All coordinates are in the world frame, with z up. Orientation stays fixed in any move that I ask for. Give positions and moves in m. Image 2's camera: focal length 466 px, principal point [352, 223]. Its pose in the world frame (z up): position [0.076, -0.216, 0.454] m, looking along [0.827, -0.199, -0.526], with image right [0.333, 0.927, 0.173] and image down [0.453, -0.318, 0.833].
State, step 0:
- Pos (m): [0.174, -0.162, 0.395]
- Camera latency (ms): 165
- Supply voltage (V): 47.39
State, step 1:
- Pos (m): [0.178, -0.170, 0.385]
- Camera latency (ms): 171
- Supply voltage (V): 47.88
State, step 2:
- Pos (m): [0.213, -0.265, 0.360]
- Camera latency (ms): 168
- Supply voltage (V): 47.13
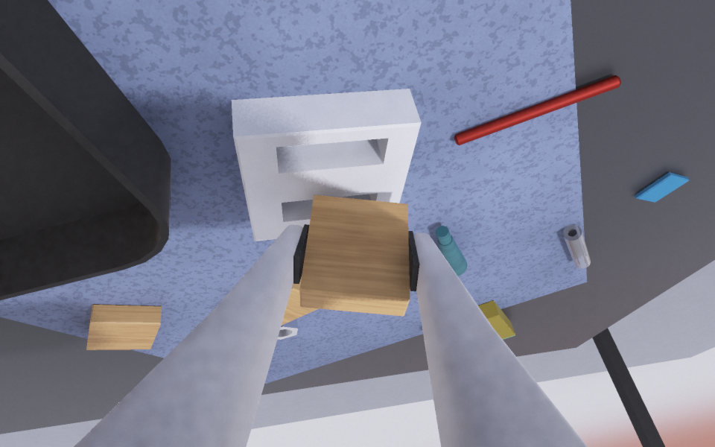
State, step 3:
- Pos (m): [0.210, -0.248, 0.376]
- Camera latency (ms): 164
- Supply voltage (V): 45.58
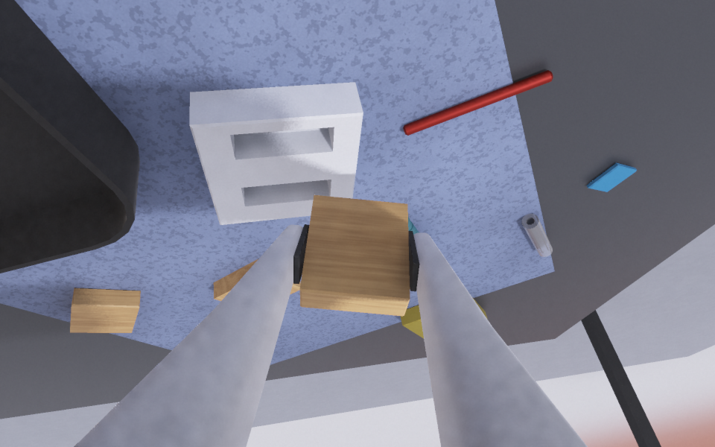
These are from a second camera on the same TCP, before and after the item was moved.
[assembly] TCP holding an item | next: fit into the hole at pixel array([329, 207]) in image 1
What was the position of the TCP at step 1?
[0.178, -0.170, 0.385]

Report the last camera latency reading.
164 ms

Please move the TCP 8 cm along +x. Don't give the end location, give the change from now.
[0.080, 0.000, 0.000]
